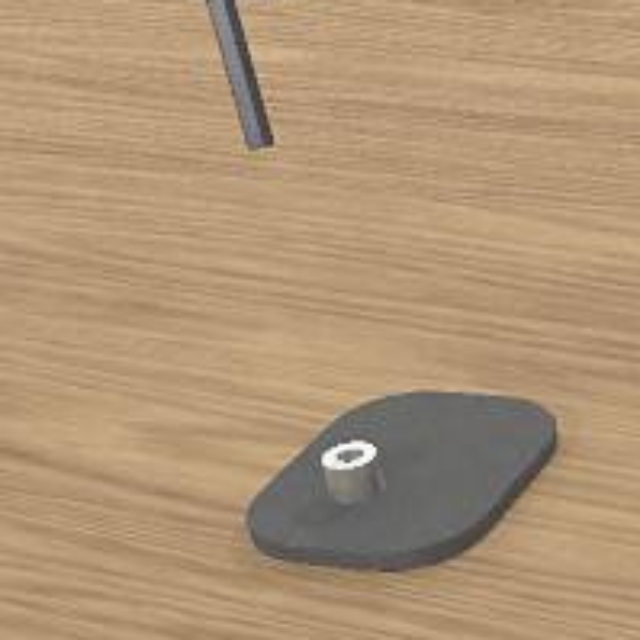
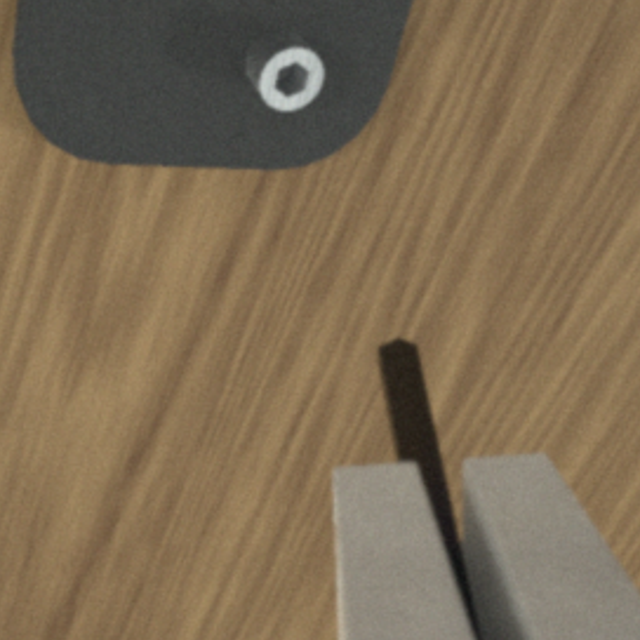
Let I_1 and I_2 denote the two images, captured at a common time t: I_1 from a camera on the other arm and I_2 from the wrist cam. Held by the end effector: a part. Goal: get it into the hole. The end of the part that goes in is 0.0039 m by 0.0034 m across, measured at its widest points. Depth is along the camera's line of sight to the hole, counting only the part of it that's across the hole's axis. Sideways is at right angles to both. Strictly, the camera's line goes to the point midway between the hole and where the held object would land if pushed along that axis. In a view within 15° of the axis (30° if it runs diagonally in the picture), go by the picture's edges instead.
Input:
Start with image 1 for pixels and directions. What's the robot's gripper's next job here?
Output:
Swing the part's rear end 3° right and 16° toward the camera, pivoting on its tip. Roll it 16° clockwise, as seen from its rear end. Move the part 2 mm right and 7 mm toward the camera. Then slide it straight in.
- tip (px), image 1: (261, 147)
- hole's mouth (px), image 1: (349, 455)
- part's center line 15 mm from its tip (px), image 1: (230, 36)
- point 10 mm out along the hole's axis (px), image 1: (335, 393)
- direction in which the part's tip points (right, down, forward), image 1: [0.20, 0.94, 0.26]
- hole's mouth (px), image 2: (291, 79)
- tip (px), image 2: (396, 351)
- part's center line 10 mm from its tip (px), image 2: (414, 438)
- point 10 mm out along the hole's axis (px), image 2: (321, 118)
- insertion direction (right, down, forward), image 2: [-0.26, -0.58, 0.77]
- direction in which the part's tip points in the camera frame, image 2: [-0.03, -0.72, 0.70]
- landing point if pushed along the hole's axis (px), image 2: (245, 123)
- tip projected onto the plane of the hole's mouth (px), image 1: (329, 437)

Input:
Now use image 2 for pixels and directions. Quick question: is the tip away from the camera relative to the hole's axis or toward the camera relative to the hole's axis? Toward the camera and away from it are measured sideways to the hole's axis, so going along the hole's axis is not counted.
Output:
away
